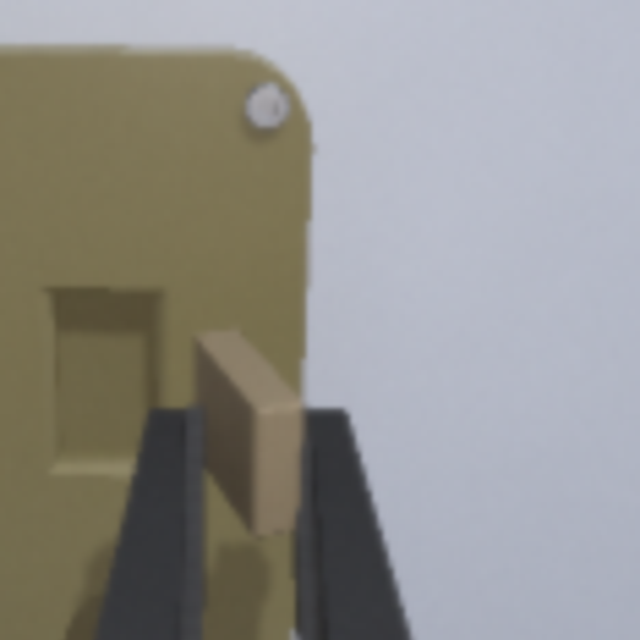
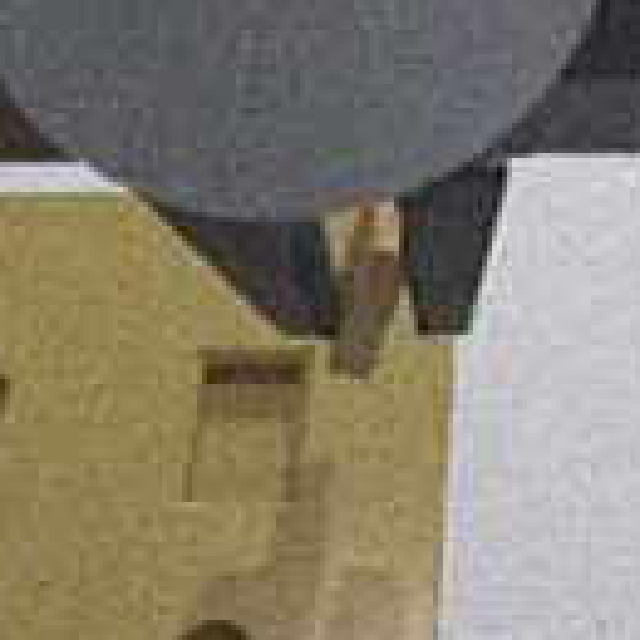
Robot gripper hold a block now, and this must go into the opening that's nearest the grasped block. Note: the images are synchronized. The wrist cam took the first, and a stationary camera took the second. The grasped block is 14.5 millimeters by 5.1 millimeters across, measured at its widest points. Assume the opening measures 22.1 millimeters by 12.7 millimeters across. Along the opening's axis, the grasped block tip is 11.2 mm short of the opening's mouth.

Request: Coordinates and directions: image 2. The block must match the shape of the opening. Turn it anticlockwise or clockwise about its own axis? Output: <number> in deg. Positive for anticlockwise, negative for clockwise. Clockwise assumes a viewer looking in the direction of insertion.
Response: -1

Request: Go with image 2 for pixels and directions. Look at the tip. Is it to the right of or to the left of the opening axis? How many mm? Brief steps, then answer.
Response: Tip at (350, 332), opening at (244, 422)
Gap along the axis ≈ 11.2 mm
Pushed straight in, it lands at (356, 396)
Its miss has a component of 114.2 px to the right
Scale that way ≈ 8.26 px/mm
Offset = 114.2 / 8.26 = 13.8 mm
=> right, 13.8 mm

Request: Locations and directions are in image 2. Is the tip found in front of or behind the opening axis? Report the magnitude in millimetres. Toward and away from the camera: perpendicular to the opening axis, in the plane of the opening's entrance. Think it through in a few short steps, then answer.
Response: Image 2: tip at (350, 332), opening at (244, 422)
Image 1: tip at (213, 389), opening at (105, 384)
Let g be the gap along the axis, d the offset away from image 2's camera, and s the offset to the right in image 2
s ≈ 13.8 mm
In image 2 it looks 8.6 mm out along the axis: 0.67 g + 0.74 d - 0.02 s = 8.6
In image 1 it looks -1.9 mm out along the axis: 0.38 g - 0.86 d - 0.33 s = -1.9
Solving: g = 11.2 mm, d = 1.9 mm
=> behind, 1.9 mm

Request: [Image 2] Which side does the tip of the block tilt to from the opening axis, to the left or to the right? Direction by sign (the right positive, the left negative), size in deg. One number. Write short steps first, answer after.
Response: Tip at (350, 332)
20 mm back along its center line: (391, 220)
If it were straight, that would be at (340, 212)
The difference has a component of 50.5 px to the right
At about 8.56 px/mm, that's 50.5 / 8.56 = 5.9 mm
Its back end leans asin(5.9 / 20) = 17° that way, so its tip points to the left
=> -17

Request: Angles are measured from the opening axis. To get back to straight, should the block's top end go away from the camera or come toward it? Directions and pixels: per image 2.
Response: Away
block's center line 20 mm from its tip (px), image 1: (272, 464)
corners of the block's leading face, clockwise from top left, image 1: (196, 335), (231, 332), (230, 441), (196, 445)
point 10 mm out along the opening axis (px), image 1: (99, 416)
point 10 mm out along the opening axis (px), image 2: (237, 365)
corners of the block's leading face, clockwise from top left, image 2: (337, 286), (370, 293), (364, 379), (330, 373)
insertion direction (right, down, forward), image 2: [0.02, 0.83, 0.56]
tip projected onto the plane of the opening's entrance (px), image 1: (213, 355)
